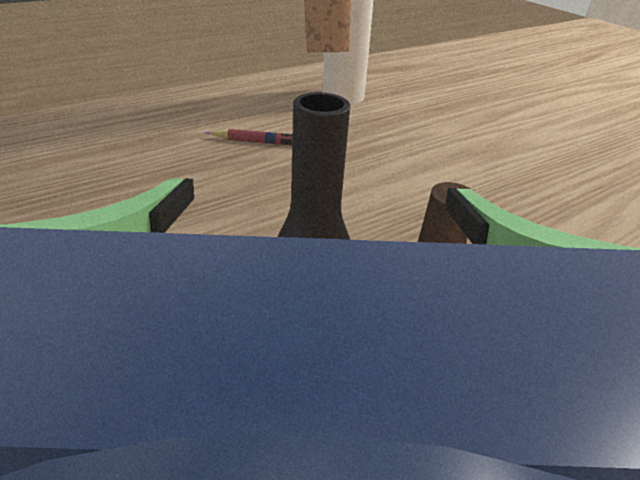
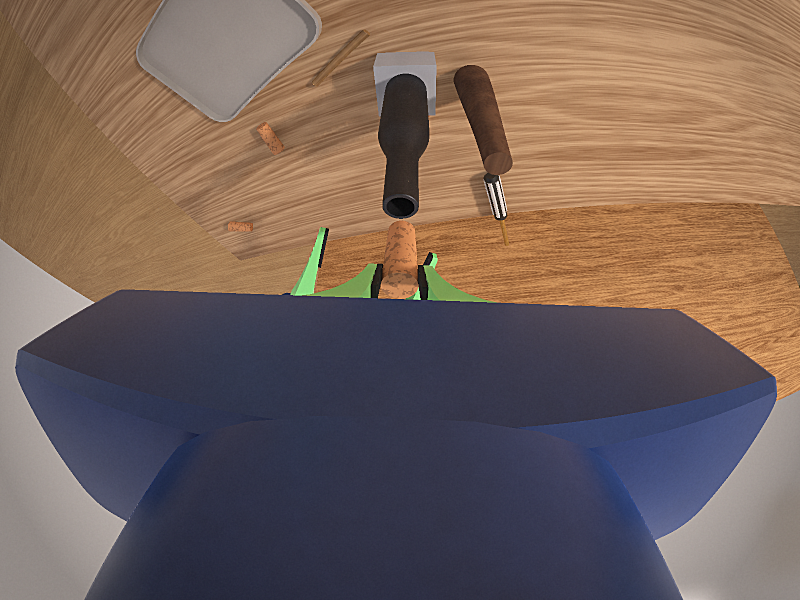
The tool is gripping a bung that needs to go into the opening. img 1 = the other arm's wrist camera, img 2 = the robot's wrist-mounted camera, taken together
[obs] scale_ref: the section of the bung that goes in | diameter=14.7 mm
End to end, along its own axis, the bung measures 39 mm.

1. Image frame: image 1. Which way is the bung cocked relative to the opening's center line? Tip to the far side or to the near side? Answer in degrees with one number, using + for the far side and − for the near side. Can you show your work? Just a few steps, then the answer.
If it were straight, the bung would be seen about 73° from end-on
It's seen about 88° from end-on
Its rear end leans 88 - 73 = 15° to the far side, so its tip points to the near side
Answer: -15
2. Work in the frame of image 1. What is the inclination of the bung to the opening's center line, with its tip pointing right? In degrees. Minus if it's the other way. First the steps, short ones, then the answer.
Tip at x=328, y=51
10 mm back along its center line: x=327, y=17
If it were straight, that would be at x=330, y=18
The difference has a component of 2.6 px left
At about 3.25 px/mm, that's 2.6 / 3.25 = 0.8 mm
Its rear end leans asin(0.8 / 10) = 5° that way, so its tip points right
Answer: 5
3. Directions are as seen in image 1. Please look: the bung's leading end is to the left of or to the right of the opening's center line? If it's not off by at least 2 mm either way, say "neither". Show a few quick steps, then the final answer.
Tip at x=328, y=51, opening at x=321, y=102
Gap along the axis ≈ 16.8 mm
Pushed straight in, it lands at x=325, y=102
Its miss has a component of 3.1 px right
Scale that way ≈ 2.96 px/mm
Offset = 3.1 / 2.96 = 1.0 mm
Answer: neither
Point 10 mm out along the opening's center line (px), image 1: x=323, y=73
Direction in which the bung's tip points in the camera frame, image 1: [0.02, 0.92, 0.39]
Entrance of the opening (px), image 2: x=400, y=207
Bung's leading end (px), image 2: x=401, y=231
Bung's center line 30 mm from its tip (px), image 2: x=400, y=272
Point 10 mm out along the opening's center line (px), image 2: x=399, y=221
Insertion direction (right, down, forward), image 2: [0.03, -0.89, 0.45]
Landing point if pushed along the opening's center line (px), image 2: x=402, y=207
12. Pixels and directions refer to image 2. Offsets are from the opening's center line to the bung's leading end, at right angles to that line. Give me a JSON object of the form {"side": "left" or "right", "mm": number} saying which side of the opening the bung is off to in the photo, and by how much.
{"side": "right", "mm": 1.1}
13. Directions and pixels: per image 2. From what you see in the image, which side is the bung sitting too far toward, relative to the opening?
The right
